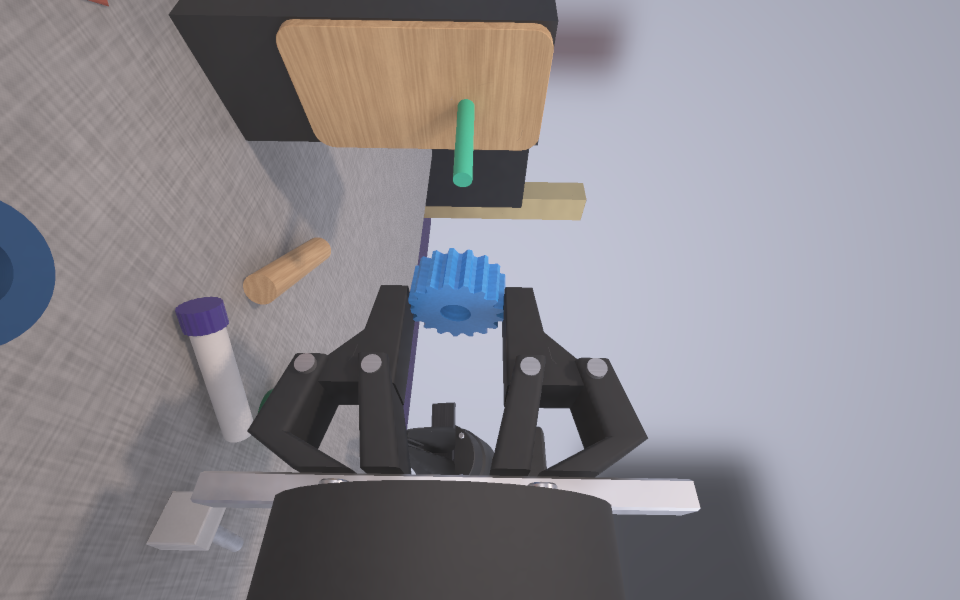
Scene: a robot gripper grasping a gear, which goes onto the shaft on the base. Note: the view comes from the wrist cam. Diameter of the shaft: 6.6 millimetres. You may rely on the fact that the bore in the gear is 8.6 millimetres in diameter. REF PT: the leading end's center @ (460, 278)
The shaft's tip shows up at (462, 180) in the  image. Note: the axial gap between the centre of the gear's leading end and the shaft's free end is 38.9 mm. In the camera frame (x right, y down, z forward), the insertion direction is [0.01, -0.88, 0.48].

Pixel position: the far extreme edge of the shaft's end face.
(462, 187)
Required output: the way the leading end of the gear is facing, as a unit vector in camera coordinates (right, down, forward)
[0.08, -0.83, 0.56]
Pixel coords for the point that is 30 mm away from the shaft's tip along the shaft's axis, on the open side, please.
(458, 252)
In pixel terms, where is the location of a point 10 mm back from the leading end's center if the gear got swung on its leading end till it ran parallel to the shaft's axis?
(458, 308)
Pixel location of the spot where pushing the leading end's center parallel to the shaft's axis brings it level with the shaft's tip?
(464, 181)
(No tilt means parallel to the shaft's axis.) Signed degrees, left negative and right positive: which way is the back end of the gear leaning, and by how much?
-4°
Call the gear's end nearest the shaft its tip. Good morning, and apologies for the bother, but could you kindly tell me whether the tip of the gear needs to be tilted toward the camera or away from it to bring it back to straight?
Toward
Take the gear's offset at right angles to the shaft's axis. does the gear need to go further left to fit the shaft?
yes
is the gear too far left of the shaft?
no
